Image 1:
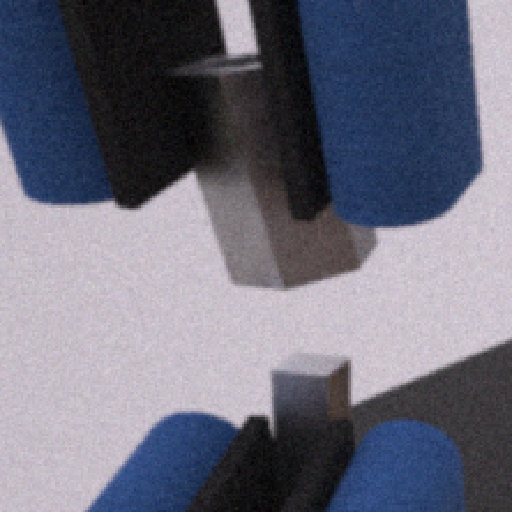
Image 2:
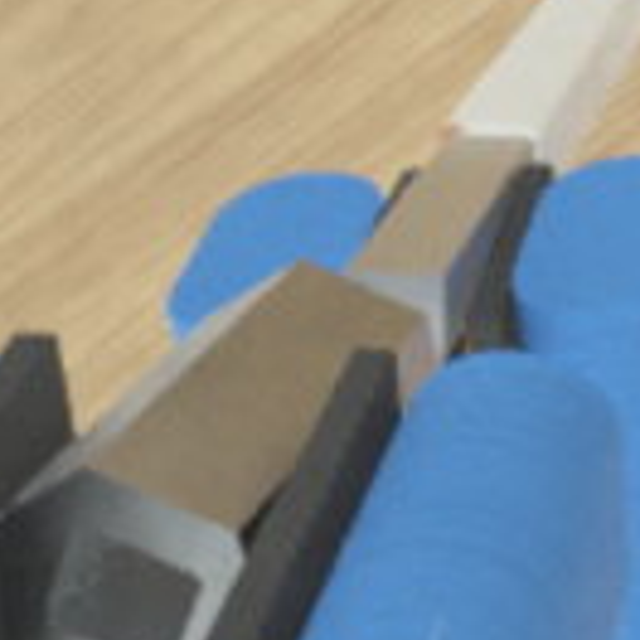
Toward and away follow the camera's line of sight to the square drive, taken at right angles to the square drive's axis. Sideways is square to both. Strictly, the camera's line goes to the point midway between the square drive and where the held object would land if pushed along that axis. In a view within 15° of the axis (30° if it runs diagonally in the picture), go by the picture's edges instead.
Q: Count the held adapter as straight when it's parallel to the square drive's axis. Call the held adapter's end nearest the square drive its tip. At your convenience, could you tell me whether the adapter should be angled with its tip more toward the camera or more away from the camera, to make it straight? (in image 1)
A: Toward

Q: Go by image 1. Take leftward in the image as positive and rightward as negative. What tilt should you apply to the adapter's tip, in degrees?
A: 13°

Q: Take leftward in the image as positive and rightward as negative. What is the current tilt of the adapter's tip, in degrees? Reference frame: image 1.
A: -13°

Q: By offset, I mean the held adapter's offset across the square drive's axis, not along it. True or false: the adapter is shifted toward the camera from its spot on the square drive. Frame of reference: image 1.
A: False

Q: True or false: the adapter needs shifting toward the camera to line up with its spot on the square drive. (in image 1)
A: True
